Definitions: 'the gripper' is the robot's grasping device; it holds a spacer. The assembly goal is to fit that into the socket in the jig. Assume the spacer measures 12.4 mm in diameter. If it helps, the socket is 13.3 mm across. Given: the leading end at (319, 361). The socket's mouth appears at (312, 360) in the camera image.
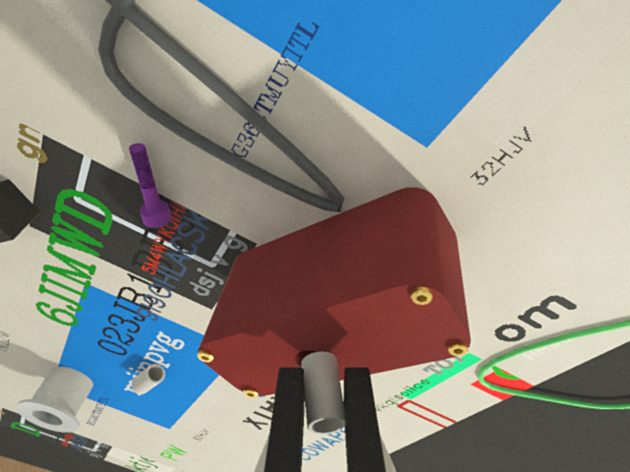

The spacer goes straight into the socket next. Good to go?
Not yet. Swing the spacer's rear end 14° left, pivoting on its leading end. Shift the spacer 2.5 mm left and 6.9 mm to the far side. Then push it straight in.
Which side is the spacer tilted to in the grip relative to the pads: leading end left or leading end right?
left
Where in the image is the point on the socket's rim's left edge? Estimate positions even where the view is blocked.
(294, 357)
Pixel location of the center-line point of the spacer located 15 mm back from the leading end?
(324, 402)
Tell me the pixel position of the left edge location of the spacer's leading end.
(301, 362)
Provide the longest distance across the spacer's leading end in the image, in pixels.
35
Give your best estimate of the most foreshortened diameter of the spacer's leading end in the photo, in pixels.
19
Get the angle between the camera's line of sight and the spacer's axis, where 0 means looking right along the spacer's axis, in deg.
59
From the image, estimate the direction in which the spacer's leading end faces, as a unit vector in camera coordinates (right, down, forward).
[-0.11, -0.66, 0.74]
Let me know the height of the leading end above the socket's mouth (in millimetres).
4.1
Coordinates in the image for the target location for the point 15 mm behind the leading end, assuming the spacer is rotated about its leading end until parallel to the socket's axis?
(312, 402)
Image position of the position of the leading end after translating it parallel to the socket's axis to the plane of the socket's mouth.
(320, 351)
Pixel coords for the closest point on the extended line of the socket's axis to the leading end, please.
(310, 370)
